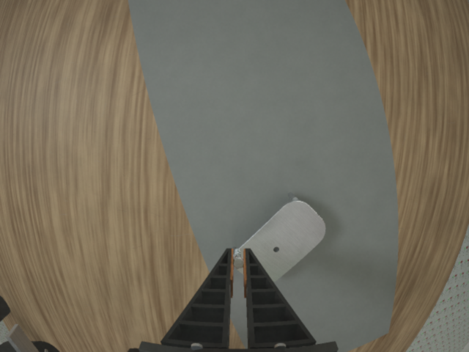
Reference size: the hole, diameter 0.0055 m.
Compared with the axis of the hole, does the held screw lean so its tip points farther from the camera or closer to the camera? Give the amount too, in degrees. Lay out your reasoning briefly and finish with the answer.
If it were straight, the held screw would be seen about 29° from end-on
It's seen about 14° from end-on
Its tail end leans 29 - 14 = 15° closer to the camera, so its tip points farther from the camera
So: 15 deg farther

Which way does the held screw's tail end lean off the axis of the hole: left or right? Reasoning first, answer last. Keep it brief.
Tip at [237, 251]
30 mm back along its center line: [238, 260]
If it were straight, that would be at [237, 269]
The difference has a component of 2.9 px right
At about 1.32 px/mm, that's 2.9 / 1.32 = 2.2 mm
Its tail end leans asin(2.2 / 30) = 4° that way, so its tip points left
So: right

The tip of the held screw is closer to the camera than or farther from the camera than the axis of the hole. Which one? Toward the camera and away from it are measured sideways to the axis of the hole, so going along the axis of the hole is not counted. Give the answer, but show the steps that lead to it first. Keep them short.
Tip at [237, 251], hole at [276, 249]
Gap along the axis ≈ 3.4 mm
Pushed straight in, it lands at [237, 249]
Its miss has a component of 6.6 px closer to the camera
Scale that way ≈ 0.96 px/mm
Offset = 6.6 / 0.96 = 6.9 mm
So: closer

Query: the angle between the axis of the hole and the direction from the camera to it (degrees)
30

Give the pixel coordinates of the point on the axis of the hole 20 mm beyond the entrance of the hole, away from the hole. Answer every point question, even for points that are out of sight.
[280, 260]

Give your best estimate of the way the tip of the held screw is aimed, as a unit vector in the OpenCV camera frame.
[-0.03, 0.07, 1.00]

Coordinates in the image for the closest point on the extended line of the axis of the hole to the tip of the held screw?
[276, 251]
